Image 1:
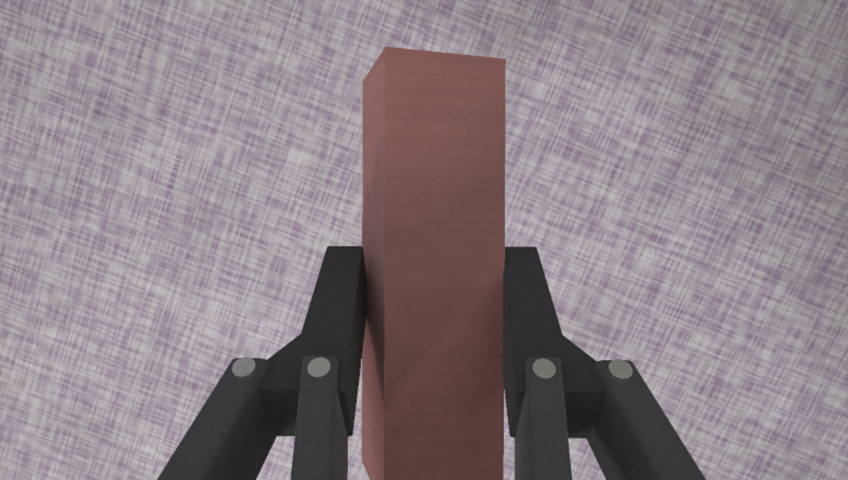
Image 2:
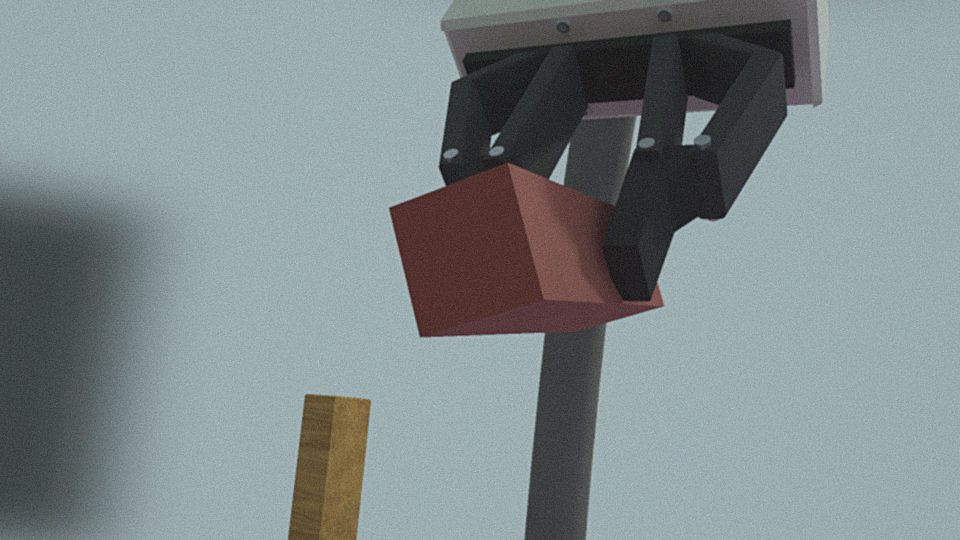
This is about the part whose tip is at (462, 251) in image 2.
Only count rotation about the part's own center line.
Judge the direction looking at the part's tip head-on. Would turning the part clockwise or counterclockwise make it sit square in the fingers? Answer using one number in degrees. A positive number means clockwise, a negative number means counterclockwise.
+17.0
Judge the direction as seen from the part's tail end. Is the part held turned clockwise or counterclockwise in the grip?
Clockwise
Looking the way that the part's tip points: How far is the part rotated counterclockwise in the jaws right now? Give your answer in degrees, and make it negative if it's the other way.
-17.0
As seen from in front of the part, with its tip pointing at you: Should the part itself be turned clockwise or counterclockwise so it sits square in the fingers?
Clockwise
